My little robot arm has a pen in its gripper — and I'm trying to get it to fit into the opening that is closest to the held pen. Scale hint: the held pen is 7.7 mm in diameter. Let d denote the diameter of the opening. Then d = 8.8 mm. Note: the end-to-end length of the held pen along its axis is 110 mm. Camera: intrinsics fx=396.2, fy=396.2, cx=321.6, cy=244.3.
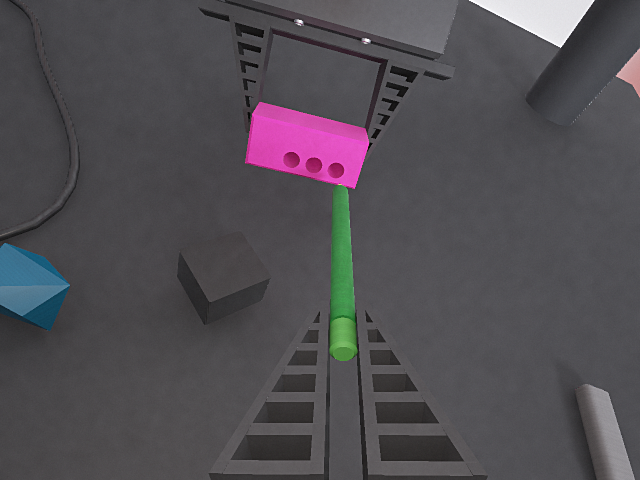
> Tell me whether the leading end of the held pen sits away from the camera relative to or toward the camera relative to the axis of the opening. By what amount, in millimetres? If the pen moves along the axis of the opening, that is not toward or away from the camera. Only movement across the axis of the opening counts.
2 mm away
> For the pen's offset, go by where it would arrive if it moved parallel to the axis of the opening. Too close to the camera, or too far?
Too far.
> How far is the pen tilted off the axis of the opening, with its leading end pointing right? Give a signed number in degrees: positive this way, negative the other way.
1
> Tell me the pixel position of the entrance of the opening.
(335, 170)
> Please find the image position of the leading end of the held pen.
(339, 183)
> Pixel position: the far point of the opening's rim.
(336, 178)
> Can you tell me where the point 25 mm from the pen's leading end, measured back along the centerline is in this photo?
(340, 207)
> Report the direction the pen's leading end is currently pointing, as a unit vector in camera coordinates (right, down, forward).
[0.03, -0.55, 0.84]
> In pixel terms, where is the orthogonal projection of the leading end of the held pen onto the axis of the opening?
(336, 180)
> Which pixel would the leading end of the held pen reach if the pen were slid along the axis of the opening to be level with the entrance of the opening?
(339, 173)
